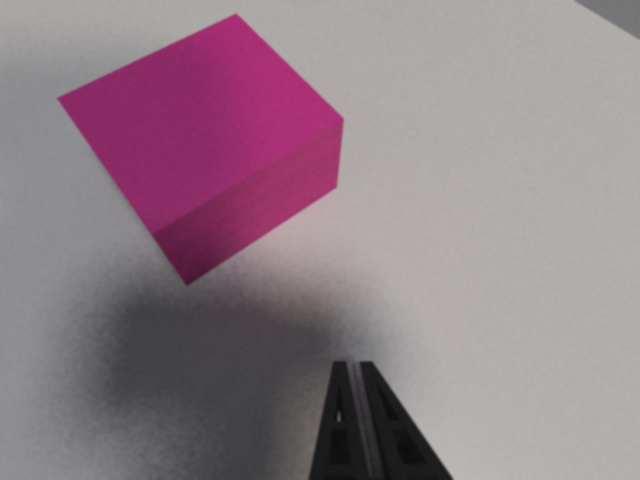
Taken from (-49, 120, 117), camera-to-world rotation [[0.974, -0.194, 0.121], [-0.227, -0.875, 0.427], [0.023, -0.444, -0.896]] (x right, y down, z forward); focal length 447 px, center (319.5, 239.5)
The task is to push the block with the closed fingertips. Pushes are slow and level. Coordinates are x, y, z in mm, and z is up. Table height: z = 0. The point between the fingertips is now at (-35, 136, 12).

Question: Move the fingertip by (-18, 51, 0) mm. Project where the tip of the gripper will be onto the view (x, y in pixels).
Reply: (241, 197)

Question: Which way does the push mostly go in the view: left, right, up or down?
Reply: up

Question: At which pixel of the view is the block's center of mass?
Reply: (211, 147)

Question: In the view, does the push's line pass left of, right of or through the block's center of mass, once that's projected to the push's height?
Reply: Through it

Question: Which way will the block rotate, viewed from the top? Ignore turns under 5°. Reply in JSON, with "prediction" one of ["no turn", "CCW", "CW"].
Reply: {"prediction": "no turn"}
